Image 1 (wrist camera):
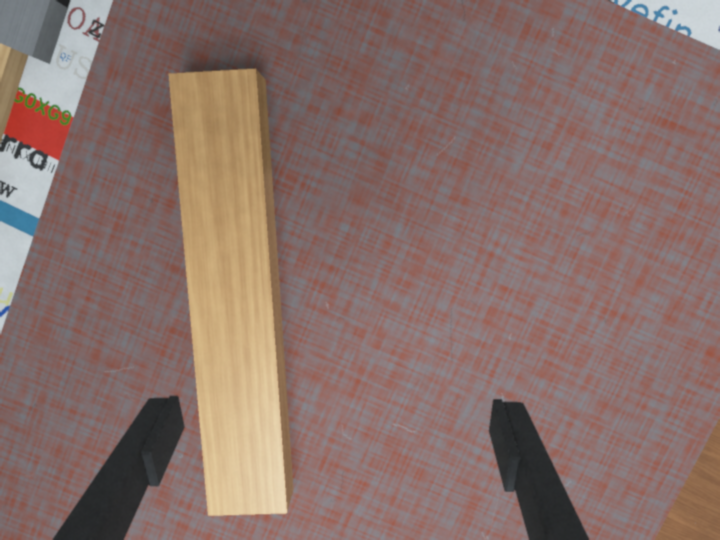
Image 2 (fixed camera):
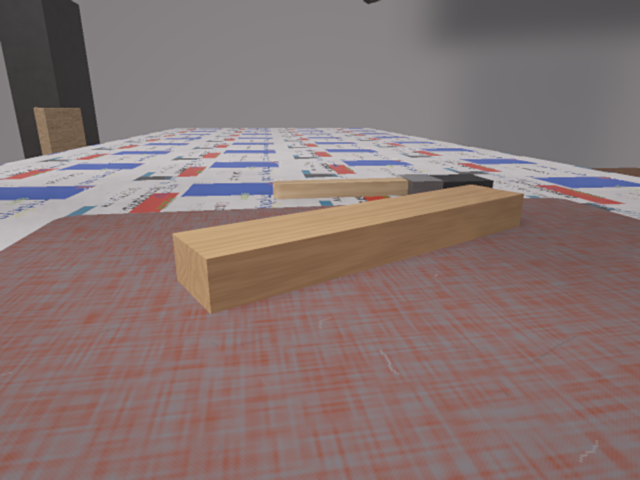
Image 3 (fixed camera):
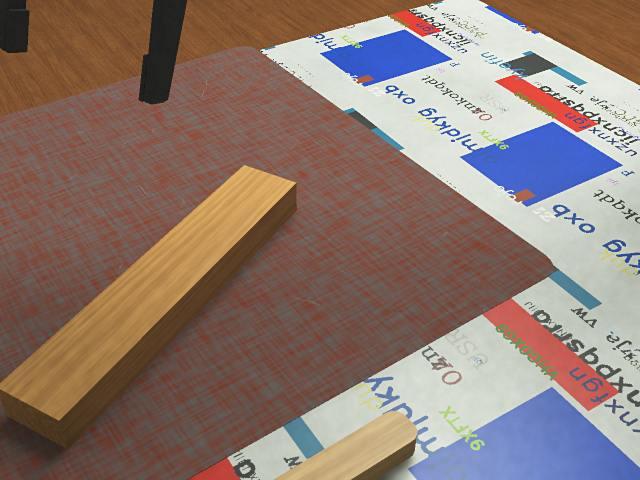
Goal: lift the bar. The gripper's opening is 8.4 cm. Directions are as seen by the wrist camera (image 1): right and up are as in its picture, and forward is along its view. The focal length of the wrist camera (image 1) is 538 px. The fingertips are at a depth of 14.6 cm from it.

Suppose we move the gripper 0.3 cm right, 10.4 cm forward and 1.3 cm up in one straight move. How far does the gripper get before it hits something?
About 8.8 cm

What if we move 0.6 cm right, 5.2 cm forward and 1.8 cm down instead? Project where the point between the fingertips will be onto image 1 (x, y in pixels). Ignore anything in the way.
[358, 424]

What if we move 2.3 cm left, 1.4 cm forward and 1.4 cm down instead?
[258, 447]
